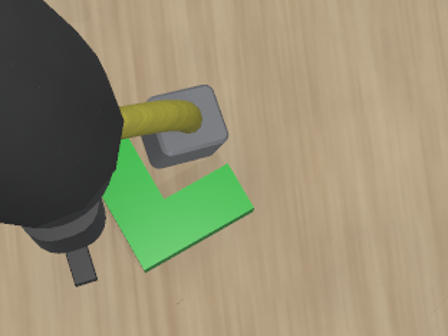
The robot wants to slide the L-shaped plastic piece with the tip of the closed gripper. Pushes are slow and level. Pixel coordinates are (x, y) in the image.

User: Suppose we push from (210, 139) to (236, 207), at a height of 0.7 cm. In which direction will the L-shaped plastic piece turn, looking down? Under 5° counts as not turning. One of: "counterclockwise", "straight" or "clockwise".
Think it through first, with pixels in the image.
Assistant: In the image, it goes mostly down.
The center of mass is at (158, 199).
The push's line passes right of the center of mass.
Pushing down, right of the center of mass, turns it clockwise.
Answer: clockwise
